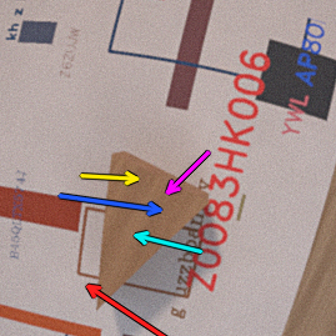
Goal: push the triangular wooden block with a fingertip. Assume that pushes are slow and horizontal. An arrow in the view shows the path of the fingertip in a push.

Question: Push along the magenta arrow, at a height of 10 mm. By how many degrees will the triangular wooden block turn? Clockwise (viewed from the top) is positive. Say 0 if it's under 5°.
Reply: 0
